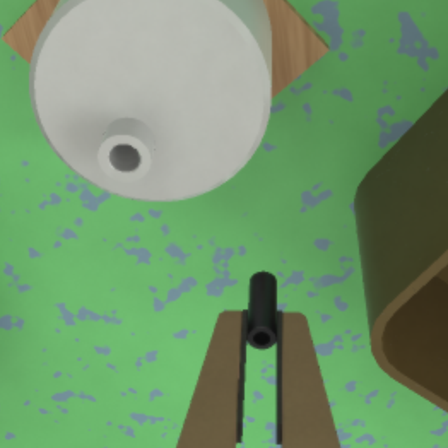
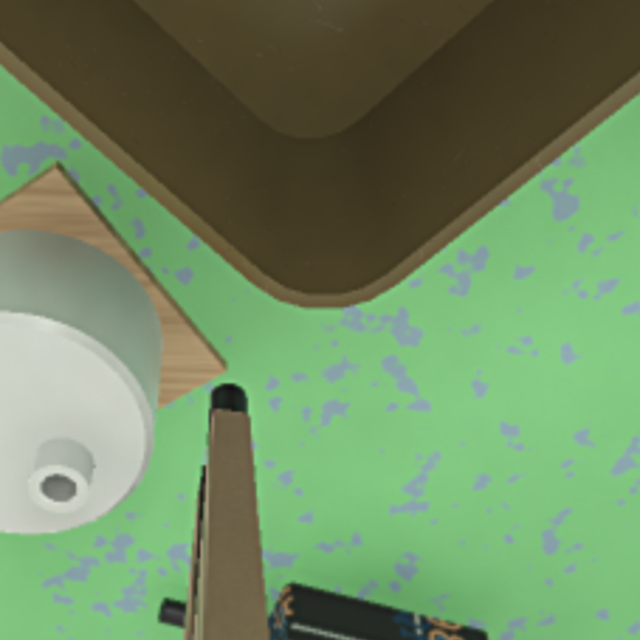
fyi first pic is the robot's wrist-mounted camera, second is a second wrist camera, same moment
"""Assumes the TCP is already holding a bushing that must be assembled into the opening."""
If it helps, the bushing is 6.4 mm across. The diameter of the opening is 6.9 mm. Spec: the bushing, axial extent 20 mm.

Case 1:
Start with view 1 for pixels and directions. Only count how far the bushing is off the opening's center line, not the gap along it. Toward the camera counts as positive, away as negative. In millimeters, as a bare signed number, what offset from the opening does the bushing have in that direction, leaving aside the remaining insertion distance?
-23.1
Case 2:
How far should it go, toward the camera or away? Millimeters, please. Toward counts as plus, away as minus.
+23.1 mm
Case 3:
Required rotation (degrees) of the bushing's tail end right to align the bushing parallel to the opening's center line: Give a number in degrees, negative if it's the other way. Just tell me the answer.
0
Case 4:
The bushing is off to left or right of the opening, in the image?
Right
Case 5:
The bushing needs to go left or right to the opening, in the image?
Left
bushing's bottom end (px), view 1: [263, 282]
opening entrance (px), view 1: [124, 158]
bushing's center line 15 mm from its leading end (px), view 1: [262, 323]
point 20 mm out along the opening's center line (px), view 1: [110, 206]
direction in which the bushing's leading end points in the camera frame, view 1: [0.06, -0.59, 0.81]
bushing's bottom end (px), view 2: [228, 398]
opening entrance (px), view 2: [58, 489]
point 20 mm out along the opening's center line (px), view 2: [44, 562]
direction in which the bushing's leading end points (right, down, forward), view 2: [0.06, -0.59, 0.81]
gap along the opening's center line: 6.8 mm
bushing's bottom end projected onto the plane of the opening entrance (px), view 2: [229, 375]
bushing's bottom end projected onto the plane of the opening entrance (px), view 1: [263, 265]
